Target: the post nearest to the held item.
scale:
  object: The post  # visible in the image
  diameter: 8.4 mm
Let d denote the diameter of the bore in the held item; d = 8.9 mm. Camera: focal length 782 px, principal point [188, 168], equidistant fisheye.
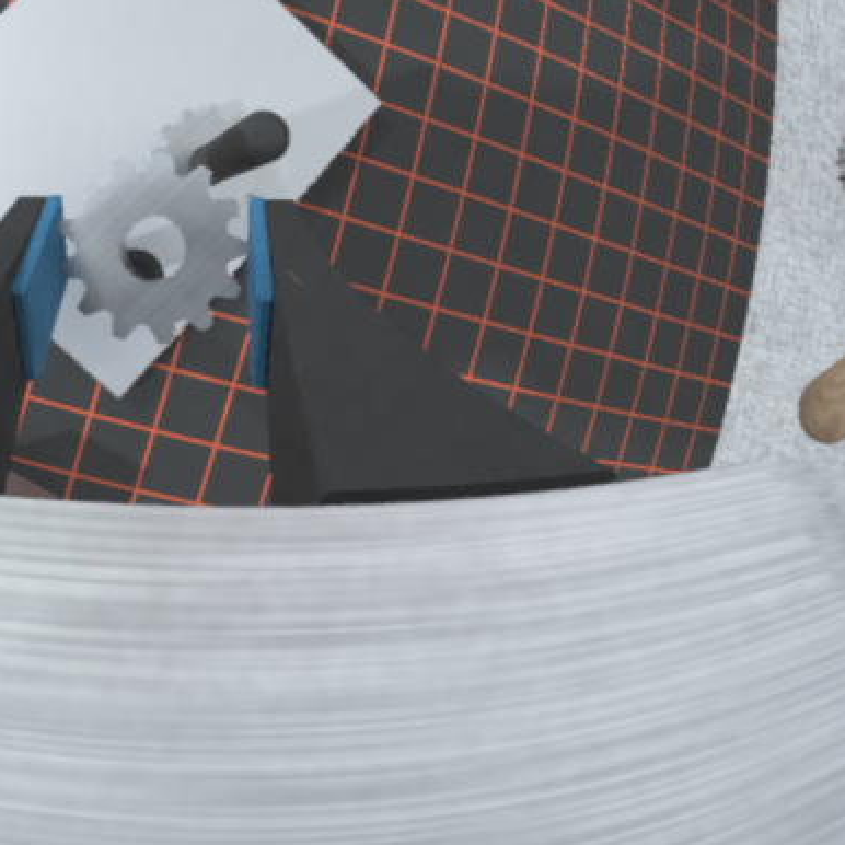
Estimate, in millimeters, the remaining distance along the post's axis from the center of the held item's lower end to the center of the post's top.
Can't tell exactly when looking along the axis: roughly 0 to 12 mm. A side view would settle it.
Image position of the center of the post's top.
[137, 277]
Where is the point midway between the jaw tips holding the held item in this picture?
[156, 237]
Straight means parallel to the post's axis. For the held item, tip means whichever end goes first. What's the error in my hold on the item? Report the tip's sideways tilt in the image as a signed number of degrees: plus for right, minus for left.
11.0°
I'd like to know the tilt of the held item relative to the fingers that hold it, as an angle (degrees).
30.6°
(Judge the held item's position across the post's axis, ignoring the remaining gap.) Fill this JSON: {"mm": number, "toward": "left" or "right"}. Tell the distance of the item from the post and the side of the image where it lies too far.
{"mm": 2.2, "toward": "right"}
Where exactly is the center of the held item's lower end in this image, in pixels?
[156, 247]
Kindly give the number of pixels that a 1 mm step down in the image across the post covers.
6.7
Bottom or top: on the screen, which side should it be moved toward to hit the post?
bottom
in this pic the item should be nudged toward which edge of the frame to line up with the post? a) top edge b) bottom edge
b
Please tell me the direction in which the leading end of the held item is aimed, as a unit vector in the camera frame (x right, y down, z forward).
[0.03, 0.09, 1.00]
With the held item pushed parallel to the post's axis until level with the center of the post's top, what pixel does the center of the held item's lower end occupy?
[152, 247]
